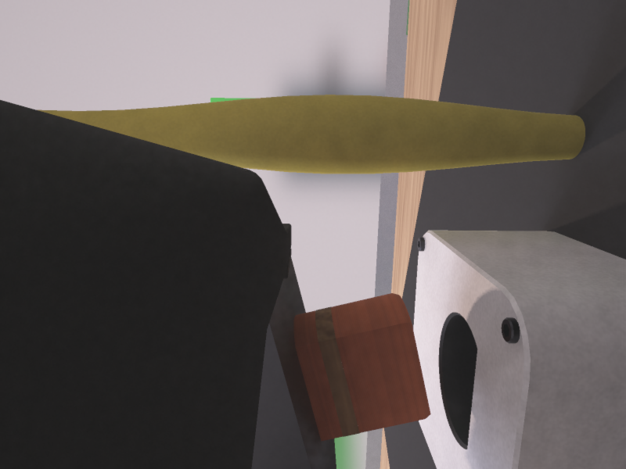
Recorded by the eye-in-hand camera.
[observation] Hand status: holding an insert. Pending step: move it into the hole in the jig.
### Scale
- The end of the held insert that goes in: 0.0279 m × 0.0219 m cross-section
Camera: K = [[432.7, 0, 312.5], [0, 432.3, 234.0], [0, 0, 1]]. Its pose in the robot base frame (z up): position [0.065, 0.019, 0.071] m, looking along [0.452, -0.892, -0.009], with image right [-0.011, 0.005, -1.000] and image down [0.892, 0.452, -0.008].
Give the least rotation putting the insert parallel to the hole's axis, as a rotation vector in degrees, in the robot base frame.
[3, -14, 0]

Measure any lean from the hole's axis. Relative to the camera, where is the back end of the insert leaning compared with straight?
Away from the camera

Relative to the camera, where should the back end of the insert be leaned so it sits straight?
Toward the camera

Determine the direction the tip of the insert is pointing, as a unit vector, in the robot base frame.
[-0.24, -0.05, -0.97]

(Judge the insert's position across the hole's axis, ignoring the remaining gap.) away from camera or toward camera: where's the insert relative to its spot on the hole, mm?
toward camera, 3.9 mm

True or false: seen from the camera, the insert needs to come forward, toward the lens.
False

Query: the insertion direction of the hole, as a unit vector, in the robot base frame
[0.00, 0.00, -1.00]

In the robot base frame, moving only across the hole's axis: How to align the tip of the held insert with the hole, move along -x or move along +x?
+x

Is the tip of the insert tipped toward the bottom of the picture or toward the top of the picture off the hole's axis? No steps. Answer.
Up
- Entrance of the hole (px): (458, 377)
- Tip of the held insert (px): (413, 352)
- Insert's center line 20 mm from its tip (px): (327, 371)
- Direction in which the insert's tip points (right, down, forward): [0.97, -0.23, -0.05]
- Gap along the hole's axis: 10.9 mm
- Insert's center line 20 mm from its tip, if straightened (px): (325, 351)
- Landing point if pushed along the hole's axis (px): (461, 352)
